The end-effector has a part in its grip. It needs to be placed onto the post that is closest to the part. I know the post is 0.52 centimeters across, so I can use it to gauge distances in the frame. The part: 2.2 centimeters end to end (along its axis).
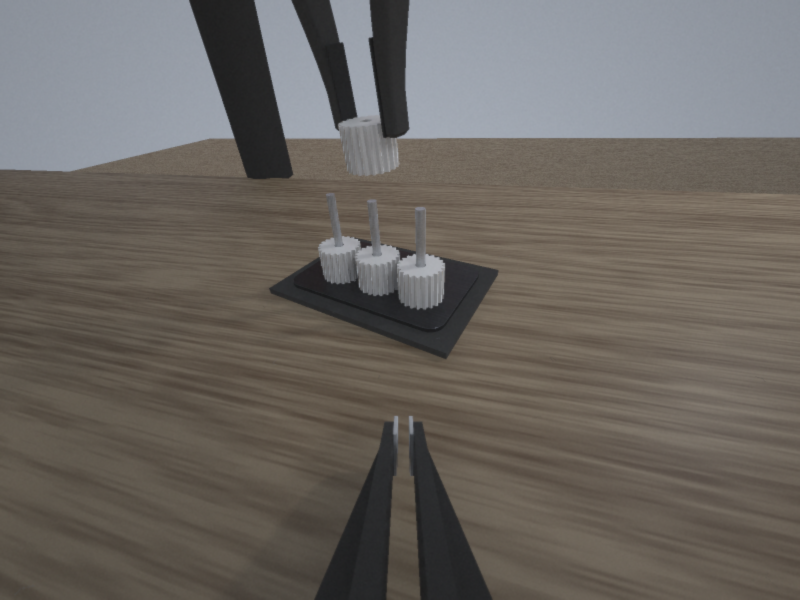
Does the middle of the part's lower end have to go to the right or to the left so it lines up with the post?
Left

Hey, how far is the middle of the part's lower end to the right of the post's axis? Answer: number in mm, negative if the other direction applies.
2.6

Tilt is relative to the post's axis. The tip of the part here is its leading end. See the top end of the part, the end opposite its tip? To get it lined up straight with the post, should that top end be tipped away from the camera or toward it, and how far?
Away from the camera, 4 degrees.

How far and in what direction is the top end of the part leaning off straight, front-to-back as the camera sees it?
4° toward the camera

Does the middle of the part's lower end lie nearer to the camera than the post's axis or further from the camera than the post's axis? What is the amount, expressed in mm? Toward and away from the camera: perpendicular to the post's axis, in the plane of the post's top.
Further, 2.3 mm
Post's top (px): [371, 200]
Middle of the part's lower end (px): [373, 167]
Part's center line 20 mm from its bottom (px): [366, 124]
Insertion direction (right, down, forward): [0.04, 0.81, 0.58]
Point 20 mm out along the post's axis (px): [367, 162]
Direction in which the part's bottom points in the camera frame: [0.10, 0.77, 0.63]
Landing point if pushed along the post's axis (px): [376, 199]
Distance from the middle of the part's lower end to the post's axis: 3.5 mm
